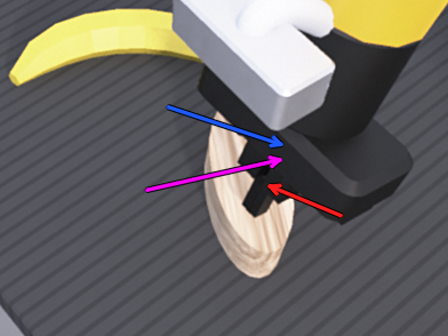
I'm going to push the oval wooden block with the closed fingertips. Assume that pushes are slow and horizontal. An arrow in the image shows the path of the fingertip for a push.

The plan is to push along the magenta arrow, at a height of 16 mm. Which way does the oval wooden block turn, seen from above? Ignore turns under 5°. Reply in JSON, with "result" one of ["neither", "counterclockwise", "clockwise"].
{"result": "clockwise"}
